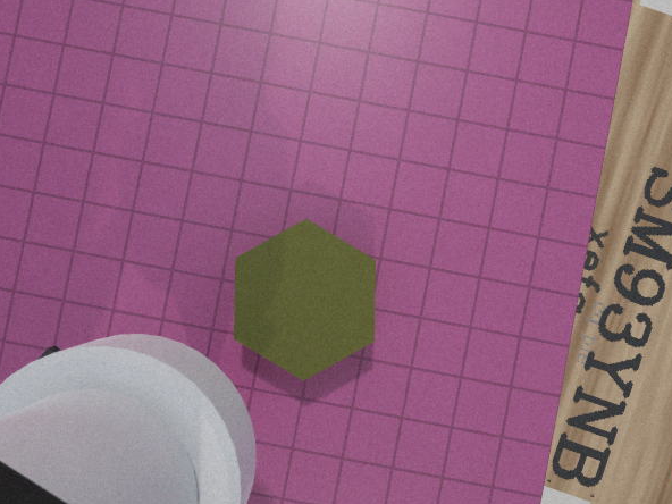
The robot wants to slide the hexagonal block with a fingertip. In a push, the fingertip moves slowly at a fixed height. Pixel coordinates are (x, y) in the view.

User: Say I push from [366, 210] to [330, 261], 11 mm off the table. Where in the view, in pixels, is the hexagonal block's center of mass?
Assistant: [306, 298]

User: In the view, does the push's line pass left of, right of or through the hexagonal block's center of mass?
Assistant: Through it

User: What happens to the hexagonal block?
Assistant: It slides along with almost no turn.
